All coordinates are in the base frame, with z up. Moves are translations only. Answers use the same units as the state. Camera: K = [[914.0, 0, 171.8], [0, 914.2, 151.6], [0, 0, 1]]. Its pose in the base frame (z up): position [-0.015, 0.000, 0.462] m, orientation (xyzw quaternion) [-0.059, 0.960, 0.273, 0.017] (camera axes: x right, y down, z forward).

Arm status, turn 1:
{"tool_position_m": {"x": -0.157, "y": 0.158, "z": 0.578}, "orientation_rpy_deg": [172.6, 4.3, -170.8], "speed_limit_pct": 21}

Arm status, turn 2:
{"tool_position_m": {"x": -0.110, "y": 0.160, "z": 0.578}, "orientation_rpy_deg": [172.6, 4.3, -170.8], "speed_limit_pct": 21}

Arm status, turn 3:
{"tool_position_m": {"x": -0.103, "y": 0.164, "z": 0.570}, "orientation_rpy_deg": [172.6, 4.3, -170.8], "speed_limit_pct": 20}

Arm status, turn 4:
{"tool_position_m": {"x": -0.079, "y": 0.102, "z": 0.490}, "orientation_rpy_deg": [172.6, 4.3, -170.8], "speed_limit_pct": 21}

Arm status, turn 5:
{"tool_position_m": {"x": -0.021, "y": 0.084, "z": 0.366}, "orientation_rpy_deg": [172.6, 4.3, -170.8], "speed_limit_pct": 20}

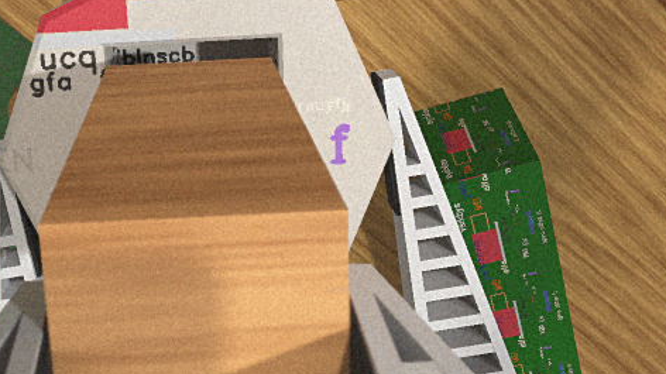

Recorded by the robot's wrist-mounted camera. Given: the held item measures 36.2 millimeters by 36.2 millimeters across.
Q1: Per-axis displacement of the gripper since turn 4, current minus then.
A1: {"x": 0.058, "y": -0.018, "z": -0.124}
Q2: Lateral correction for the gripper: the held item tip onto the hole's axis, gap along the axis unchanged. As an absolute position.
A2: {"x": -0.021, "y": 0.084, "z": 0.366}
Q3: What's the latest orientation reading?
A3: [172.6, 4.3, -170.8]
